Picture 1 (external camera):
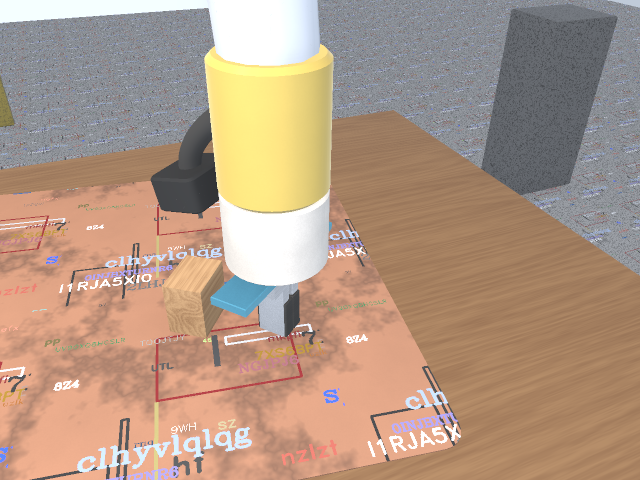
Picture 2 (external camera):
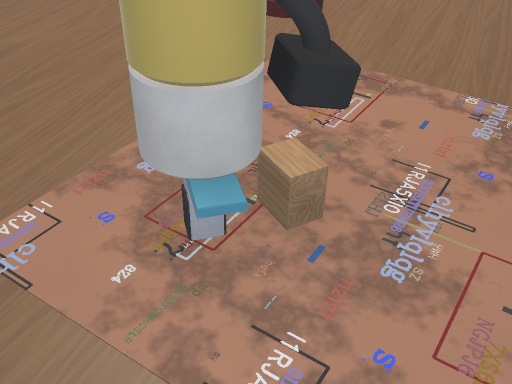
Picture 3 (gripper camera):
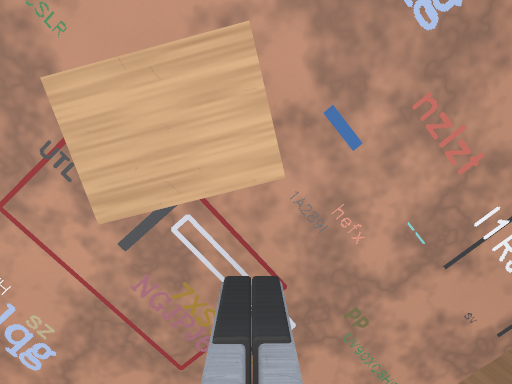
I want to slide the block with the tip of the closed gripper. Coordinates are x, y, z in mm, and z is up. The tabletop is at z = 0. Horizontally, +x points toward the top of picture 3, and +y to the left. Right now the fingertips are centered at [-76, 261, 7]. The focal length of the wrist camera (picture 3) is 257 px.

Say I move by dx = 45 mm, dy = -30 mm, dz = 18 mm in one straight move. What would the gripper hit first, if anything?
Nothing
